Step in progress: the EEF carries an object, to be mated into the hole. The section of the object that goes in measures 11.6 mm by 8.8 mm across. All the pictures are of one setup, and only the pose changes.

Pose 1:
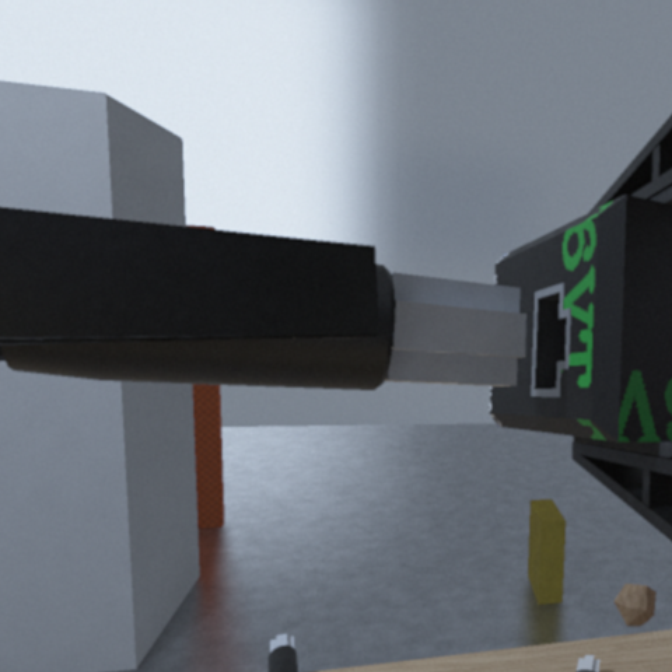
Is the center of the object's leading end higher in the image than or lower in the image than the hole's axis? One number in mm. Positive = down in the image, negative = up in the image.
0
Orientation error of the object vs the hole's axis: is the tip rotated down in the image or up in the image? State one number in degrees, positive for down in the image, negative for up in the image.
0
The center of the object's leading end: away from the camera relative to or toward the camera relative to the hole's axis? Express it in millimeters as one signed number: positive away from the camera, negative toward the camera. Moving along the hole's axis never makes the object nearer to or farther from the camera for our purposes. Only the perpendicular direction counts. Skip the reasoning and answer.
0
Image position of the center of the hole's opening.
[547, 341]
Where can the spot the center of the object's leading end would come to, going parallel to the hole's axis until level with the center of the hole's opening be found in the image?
[547, 341]

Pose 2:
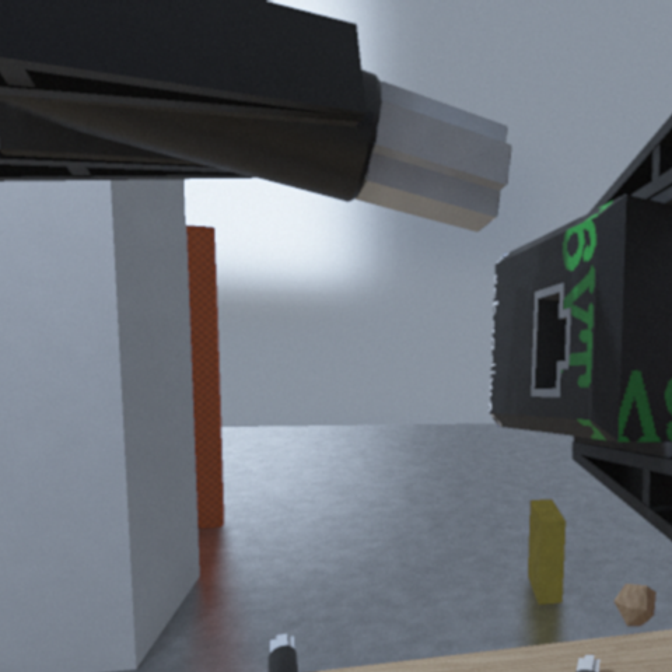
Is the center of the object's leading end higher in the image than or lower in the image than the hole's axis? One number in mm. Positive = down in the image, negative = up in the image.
-19
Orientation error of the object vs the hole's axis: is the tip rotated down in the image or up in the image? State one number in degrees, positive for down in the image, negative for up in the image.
6
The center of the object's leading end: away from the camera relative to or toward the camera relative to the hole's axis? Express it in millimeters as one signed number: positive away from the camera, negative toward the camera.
5
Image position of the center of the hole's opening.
[547, 341]
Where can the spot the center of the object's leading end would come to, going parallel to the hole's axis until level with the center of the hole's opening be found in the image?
[548, 192]

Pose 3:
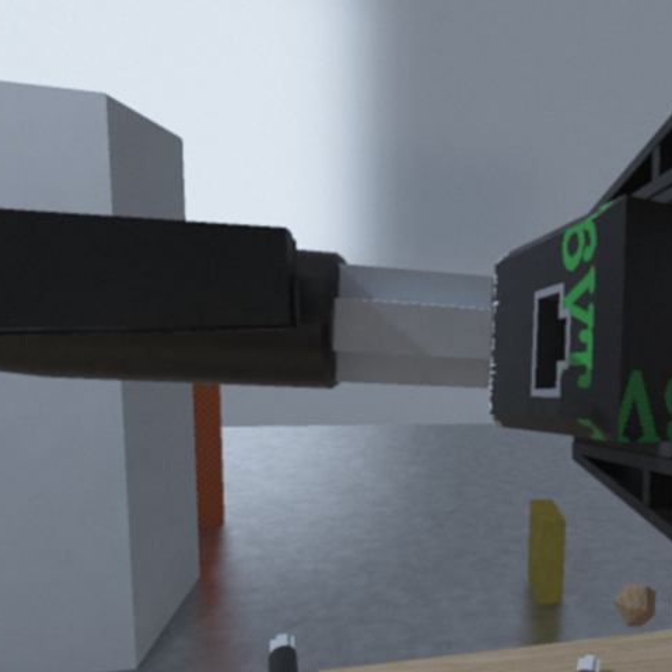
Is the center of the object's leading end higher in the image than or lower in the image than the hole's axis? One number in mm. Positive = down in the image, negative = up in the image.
-1
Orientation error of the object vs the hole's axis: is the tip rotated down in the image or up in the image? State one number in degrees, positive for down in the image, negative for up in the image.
-1
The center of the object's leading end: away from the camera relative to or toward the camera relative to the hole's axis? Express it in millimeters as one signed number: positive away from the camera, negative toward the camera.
-8
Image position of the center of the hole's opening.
[547, 341]
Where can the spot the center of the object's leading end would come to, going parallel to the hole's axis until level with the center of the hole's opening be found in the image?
[575, 338]

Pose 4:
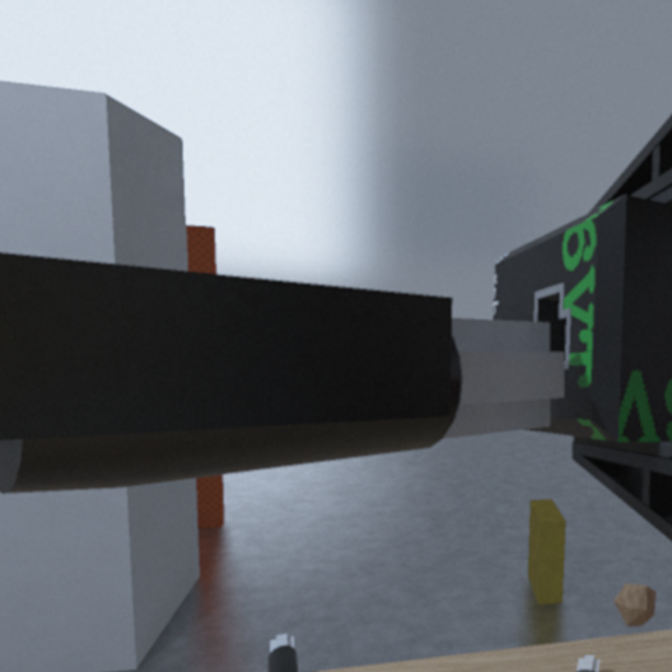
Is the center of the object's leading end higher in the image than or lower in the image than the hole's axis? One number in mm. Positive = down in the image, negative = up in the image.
4
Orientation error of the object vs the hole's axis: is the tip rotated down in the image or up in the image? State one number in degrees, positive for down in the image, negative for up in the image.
-3
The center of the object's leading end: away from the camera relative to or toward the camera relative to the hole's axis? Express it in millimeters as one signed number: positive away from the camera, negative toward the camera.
-6
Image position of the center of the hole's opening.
[547, 341]
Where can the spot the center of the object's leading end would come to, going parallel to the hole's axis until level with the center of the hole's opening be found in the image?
[565, 376]

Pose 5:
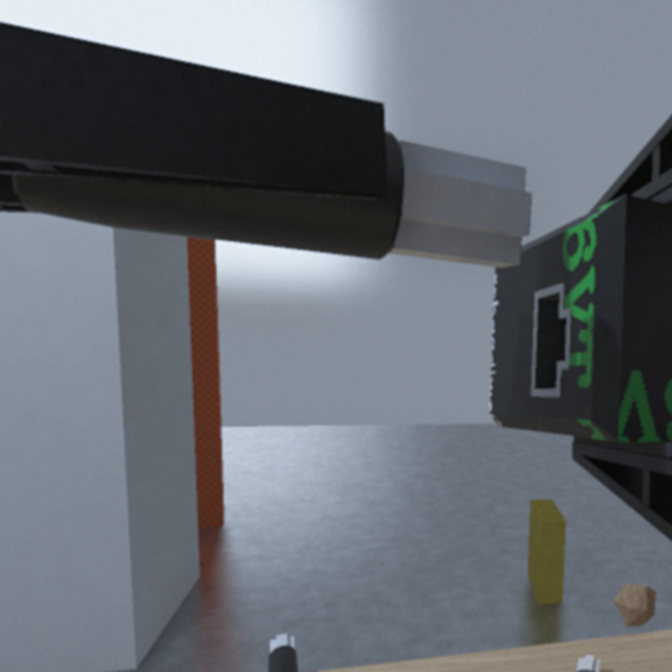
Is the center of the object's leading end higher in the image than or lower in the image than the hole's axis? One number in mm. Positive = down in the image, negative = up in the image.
-15
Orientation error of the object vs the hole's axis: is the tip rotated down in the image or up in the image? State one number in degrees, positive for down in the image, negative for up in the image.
-1
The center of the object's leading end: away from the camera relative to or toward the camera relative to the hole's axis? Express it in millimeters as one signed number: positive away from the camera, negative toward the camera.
3
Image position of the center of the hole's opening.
[547, 341]
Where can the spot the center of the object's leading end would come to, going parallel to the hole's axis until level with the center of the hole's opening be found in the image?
[549, 225]

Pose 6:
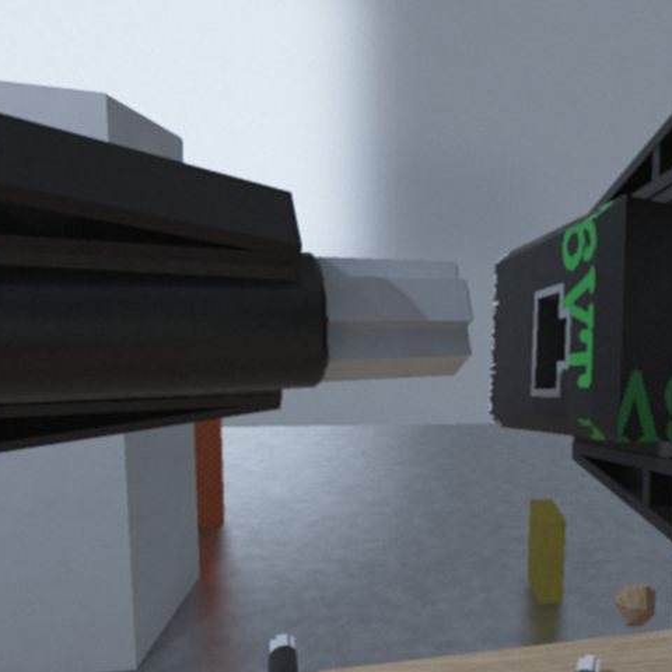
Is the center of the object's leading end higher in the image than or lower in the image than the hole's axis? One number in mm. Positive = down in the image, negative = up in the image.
-2
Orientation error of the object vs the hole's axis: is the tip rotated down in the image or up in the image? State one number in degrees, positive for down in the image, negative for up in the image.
-6
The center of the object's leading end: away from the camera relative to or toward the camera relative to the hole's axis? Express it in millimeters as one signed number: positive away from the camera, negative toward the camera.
0
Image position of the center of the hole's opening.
[547, 341]
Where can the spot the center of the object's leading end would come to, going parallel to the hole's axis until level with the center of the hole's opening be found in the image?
[547, 328]

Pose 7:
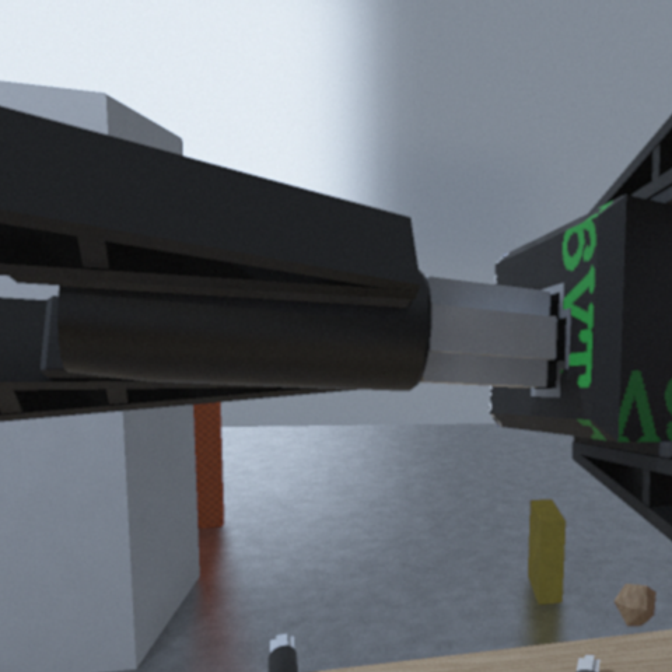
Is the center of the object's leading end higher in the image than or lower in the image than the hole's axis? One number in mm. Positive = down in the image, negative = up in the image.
0
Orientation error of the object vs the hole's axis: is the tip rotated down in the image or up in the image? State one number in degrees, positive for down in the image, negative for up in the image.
0
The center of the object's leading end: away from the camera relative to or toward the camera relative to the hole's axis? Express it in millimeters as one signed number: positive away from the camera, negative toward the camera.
0
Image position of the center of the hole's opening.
[547, 341]
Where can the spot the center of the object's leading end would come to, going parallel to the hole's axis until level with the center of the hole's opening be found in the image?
[547, 341]
